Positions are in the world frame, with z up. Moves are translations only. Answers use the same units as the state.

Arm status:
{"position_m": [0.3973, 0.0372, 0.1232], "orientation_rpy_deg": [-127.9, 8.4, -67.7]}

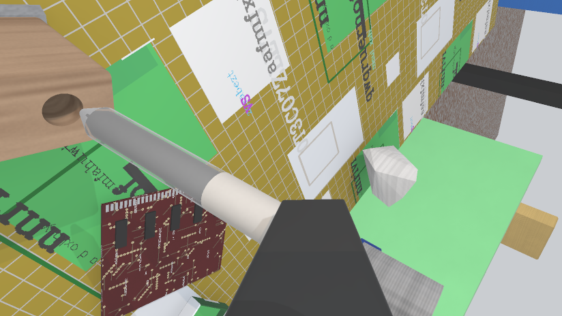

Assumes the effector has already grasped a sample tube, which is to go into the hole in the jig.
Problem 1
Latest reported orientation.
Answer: [-127.9, 8.4, -67.7]
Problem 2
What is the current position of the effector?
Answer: [0.3973, 0.0372, 0.1232]
